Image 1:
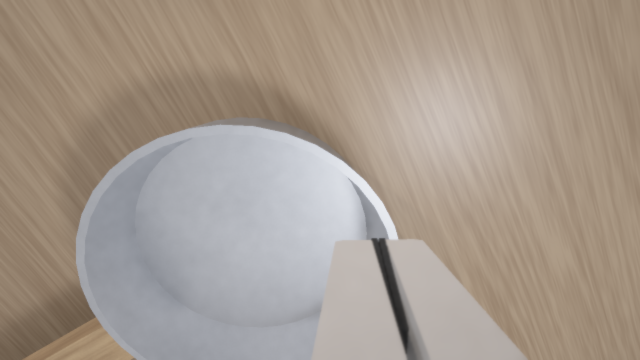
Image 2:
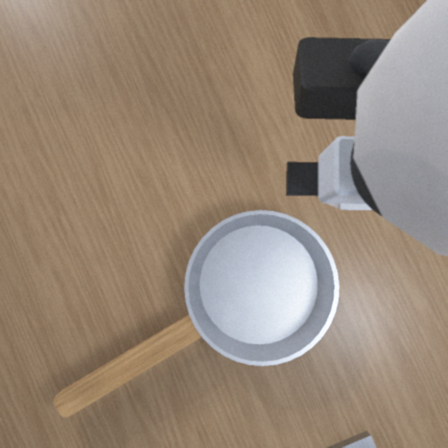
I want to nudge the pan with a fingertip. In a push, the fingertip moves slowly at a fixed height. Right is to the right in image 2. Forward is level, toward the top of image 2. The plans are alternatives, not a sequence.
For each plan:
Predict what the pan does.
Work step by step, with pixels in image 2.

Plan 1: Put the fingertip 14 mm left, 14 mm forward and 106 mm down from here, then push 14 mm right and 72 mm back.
Center of mass: (247, 292)
Path: (292, 197) to (307, 274)
Looking along the push, its line passes 58 mm left of the center of mass.
Pushing on the left turns it clockwise.
Answer: It slides, and turns clockwise by about 30° (seen from above).

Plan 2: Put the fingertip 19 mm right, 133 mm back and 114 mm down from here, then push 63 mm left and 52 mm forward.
Center of mass: (247, 292)
Path: (327, 354) to (260, 298)
Looking along the push, its line passes 2 mm right of the center of mass.
That leaves almost no lever to turn it.
Answer: It slides along with almost no turn.

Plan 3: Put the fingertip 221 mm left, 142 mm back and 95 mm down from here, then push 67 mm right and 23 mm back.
Center of mass: (247, 292)
Path: (66, 369) to (140, 395)
Looking along the push, its line passes 117 mm right of the center of mass.
Pushing on the right turns it counterclockwise.
Answer: It slides, and turns counterclockwise by about 20° (seen from above).
